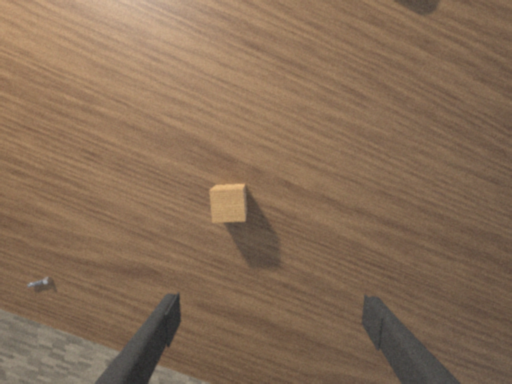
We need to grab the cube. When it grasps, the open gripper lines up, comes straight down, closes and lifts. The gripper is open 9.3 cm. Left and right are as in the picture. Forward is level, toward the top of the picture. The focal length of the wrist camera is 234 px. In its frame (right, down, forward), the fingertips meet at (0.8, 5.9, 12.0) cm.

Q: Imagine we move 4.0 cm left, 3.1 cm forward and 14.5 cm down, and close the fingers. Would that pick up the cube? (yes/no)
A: yes
